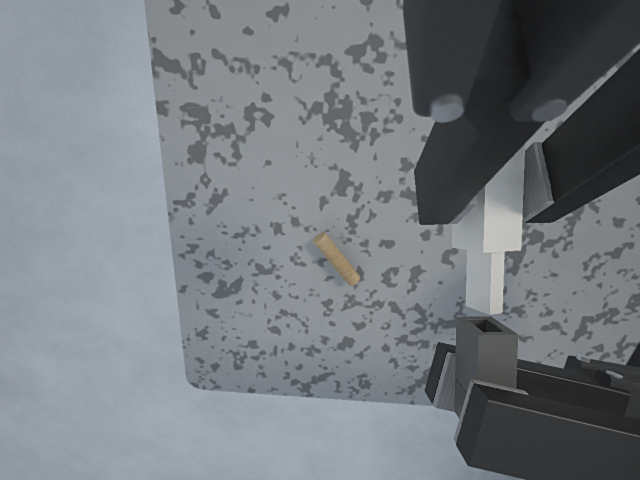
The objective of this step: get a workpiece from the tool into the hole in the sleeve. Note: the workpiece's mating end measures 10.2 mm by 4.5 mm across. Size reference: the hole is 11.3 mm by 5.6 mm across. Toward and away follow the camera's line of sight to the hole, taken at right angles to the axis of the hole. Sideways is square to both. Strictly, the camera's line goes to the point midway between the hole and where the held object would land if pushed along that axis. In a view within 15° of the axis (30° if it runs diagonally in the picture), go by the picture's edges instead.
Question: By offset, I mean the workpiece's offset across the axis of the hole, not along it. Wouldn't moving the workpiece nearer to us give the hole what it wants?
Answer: Yes
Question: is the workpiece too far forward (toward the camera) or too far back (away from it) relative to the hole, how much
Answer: too far back, 5.3 mm
